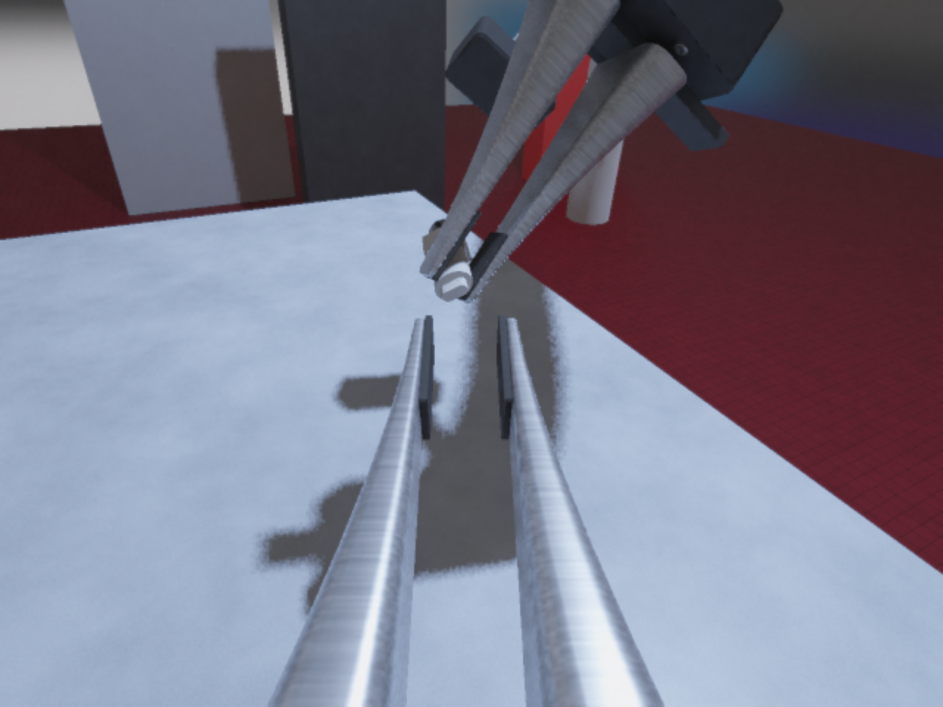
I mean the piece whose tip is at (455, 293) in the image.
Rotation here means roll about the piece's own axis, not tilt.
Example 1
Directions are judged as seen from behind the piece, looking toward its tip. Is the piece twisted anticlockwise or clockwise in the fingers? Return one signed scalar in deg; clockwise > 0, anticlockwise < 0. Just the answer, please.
-25

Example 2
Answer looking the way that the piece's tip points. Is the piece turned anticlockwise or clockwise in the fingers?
Anticlockwise

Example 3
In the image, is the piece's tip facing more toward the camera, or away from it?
Toward
